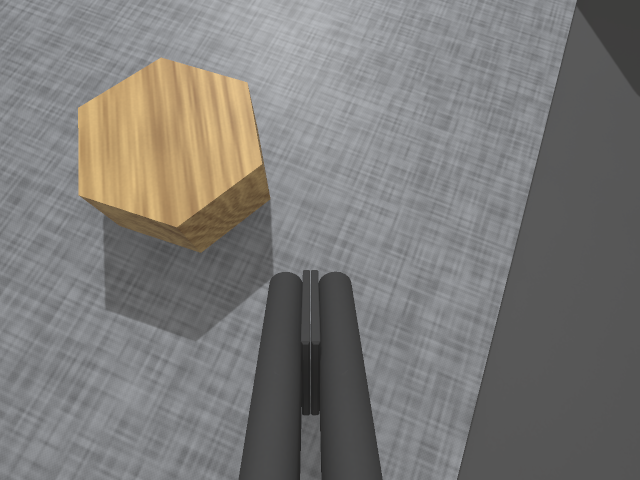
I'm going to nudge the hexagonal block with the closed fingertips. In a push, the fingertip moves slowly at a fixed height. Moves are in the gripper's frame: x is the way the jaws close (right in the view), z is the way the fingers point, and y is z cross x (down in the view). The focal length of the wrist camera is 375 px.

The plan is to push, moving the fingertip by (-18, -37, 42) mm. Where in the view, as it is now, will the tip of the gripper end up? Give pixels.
(251, 122)

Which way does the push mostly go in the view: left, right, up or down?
up

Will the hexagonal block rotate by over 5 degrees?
Yes

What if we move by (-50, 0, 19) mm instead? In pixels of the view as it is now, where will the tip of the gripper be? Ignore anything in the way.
(146, 264)
